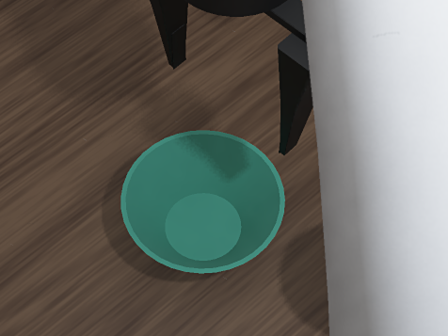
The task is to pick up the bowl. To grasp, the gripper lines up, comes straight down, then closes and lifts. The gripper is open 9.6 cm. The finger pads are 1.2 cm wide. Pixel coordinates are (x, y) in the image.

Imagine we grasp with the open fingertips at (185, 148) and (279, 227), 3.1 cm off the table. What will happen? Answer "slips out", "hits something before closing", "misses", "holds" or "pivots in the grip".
hits something before closing
